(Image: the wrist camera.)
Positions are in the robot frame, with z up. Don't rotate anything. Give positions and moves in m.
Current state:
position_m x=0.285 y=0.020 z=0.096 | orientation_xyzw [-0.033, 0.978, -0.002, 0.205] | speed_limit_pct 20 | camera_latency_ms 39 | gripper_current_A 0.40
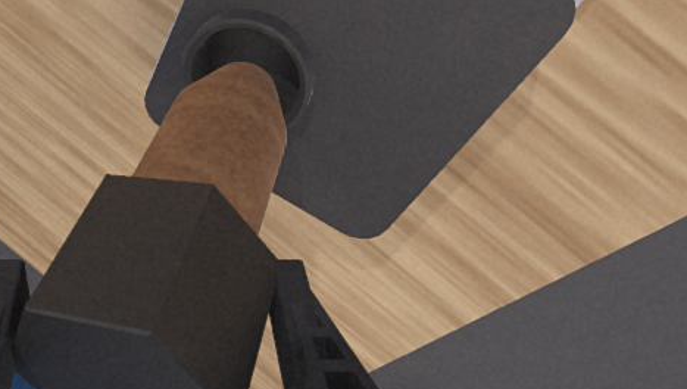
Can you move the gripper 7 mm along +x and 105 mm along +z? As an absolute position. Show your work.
Now at x=0.285 y=0.020 z=0.096
Move by x=0.007 y=0.000 z=0.105
x: 0.285 + 0.007 = 0.292
y: 0.020 + 0.000 = 0.020
z: 0.096 + 0.105 = 0.201
Final answer: x=0.292 y=0.020 z=0.201

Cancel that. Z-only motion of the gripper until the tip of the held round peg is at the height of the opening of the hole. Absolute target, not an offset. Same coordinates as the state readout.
x=0.285 y=0.020 z=0.093
